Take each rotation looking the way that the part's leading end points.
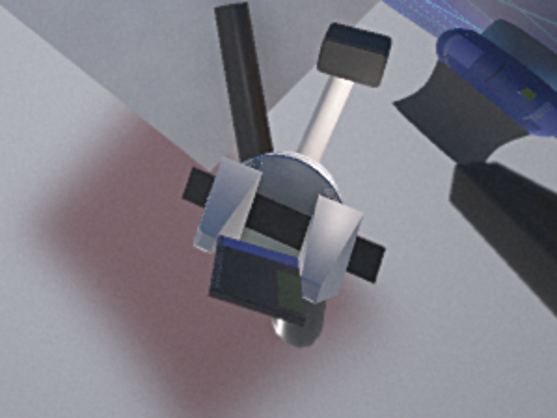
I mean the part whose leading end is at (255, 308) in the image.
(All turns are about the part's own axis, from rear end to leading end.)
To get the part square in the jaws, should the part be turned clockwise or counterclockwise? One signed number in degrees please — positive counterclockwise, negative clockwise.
4.6
